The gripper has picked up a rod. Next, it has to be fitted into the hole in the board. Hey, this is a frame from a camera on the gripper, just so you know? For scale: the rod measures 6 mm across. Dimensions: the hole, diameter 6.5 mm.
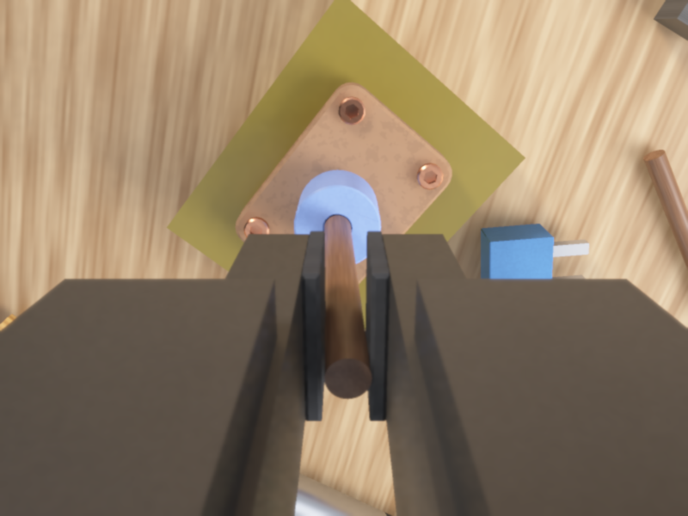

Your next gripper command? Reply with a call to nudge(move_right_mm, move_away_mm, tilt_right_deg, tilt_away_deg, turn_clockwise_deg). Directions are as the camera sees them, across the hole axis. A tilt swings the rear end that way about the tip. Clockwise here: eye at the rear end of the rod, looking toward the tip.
nudge(-0.1, 0.1, -2, 1, 0)
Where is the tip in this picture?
[337, 228]
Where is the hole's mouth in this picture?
[337, 228]
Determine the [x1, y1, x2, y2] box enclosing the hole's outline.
[323, 214, 351, 241]
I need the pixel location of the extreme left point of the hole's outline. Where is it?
[323, 227]
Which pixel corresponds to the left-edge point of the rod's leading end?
[324, 227]
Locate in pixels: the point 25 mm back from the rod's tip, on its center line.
[340, 267]
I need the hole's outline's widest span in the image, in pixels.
28
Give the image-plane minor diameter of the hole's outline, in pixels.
26
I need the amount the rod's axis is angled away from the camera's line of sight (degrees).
17.4
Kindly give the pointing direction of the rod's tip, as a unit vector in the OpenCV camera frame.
[-0.03, -0.36, 0.93]
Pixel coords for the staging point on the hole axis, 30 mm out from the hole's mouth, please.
[335, 280]
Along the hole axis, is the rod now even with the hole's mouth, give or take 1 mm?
yes
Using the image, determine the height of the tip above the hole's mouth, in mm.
0.3
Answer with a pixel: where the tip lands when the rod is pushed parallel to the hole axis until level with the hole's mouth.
[337, 227]
